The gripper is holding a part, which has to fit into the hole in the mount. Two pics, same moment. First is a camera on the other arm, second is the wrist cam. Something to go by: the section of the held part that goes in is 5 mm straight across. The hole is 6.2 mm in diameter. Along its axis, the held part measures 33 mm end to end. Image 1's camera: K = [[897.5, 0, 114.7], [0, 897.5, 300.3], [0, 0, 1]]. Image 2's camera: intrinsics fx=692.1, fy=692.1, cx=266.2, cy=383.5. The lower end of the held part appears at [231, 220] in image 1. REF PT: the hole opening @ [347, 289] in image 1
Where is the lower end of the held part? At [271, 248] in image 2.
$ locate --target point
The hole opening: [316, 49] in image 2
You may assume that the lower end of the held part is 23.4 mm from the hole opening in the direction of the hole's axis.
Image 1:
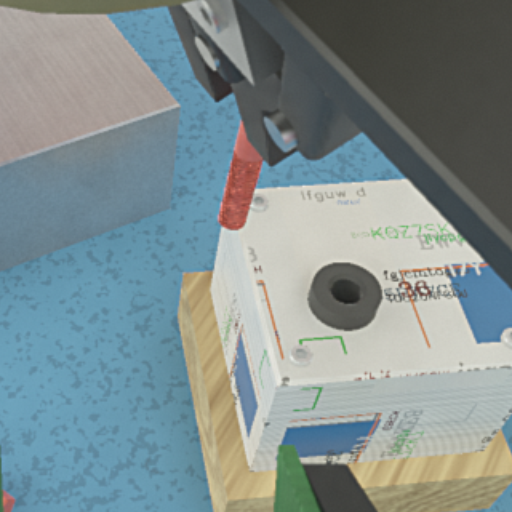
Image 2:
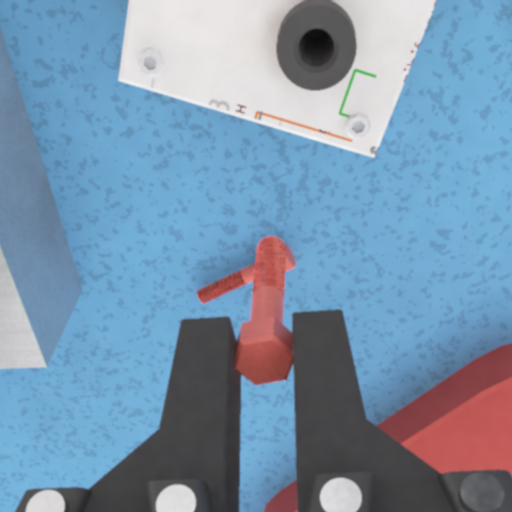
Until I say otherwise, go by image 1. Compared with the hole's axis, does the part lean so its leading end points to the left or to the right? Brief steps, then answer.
Leading end at [231, 220]
10 mm back along its center line: [242, 179]
If it were straight, that would be at [239, 179]
The difference has a component of 2.7 px to the right
At about 6.13 px/mm, that's 2.7 / 6.13 = 0.4 mm
Its back end leans asin(0.4 / 10) = 2° that way, so its leading end points to the left
=> Left
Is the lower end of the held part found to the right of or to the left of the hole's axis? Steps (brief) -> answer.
Leading end at [231, 220], hole at [347, 289]
Gap along the axis ≈ 23.4 mm
Pushed straight in, it lands at [216, 301]
Its miss has a component of 122.4 px to the left
Scale that way ≈ 5.22 px/mm
Offset = 122.4 / 5.22 = 23.4 mm
=> Left
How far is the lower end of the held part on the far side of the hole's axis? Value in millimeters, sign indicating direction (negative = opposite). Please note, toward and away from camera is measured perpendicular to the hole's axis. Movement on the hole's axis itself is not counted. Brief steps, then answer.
Image 1: leading end at [231, 220], hole at [347, 289]
Image 2: leading end at [271, 248], hole at [316, 49]
Let g be the gap along the axis, d the offset away from image 1's camera, and s the offset to the right in image 1
s ≈ -23.5 mm
In image 1 it looks 4.5 mm out along the axis: 0.65 g + 0.76 d + 0.08 s = 4.5
In image 2 it looks 30.4 mm out along the axis: 0.26 g - 0.66 d - 0.71 s = 30.4
Solving: g = 23.4 mm, d = -11.6 mm
=> -11.6
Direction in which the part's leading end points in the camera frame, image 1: [-0.07, 0.60, 0.80]
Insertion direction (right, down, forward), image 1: [-0.02, 0.60, 0.80]
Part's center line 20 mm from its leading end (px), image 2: [267, 312]
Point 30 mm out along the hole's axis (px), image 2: [315, 112]
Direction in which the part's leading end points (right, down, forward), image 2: [0.04, -0.62, 0.78]
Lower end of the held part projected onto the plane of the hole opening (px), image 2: [277, 187]
